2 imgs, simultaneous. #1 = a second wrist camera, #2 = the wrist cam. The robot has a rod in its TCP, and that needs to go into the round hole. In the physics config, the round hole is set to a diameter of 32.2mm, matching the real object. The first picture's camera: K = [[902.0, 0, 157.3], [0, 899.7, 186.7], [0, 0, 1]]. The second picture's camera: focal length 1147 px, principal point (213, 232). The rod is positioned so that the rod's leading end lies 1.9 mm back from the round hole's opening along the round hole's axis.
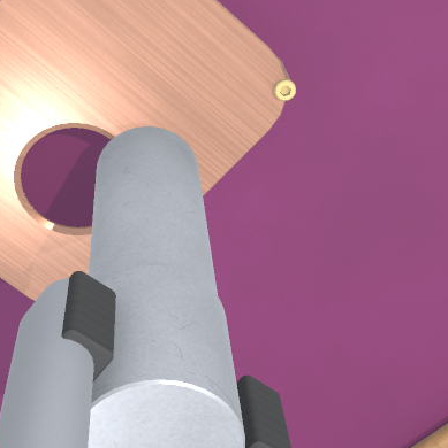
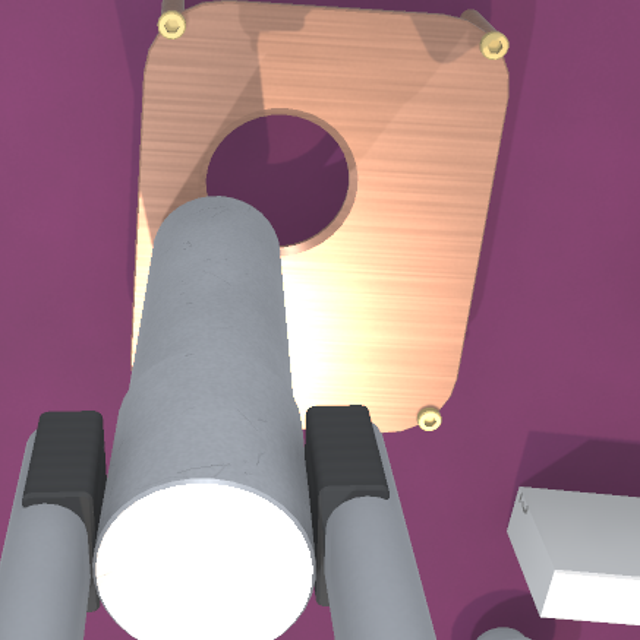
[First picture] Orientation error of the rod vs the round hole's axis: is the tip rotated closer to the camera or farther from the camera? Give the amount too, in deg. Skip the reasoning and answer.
2° closer
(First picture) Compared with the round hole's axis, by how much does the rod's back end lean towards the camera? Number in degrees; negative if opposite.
-2
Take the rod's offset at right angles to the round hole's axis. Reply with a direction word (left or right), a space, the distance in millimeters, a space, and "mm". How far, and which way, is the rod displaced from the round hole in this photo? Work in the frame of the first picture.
right 20 mm
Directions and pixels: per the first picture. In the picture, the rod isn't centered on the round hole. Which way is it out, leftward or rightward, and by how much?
Rightward, 20 mm
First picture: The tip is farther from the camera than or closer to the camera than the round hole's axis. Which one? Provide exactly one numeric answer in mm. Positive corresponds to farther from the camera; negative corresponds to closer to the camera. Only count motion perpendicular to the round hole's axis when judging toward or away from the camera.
-6
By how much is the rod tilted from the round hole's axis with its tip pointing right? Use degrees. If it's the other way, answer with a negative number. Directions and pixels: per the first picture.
-1
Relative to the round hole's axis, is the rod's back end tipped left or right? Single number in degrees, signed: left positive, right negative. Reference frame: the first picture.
-1
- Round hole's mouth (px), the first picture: (76, 180)
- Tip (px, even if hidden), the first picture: (147, 170)
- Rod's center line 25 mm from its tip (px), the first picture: (148, 212)
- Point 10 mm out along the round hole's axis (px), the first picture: (73, 195)
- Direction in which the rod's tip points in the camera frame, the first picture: [-0.03, -0.46, 0.89]
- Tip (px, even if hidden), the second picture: (216, 252)
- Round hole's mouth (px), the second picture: (277, 184)
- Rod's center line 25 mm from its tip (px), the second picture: (214, 300)
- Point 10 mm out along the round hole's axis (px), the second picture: (281, 201)
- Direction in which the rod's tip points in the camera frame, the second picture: [0.02, -0.39, 0.92]
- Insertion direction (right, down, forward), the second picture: [-0.02, -0.41, 0.91]
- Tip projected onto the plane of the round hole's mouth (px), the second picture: (216, 248)
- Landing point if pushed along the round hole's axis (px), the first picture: (147, 167)
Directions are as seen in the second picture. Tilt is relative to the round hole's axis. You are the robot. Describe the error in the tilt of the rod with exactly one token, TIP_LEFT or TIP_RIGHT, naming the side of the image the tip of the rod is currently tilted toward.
TIP_RIGHT
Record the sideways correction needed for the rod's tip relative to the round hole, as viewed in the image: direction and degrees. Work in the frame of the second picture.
Left, 2°
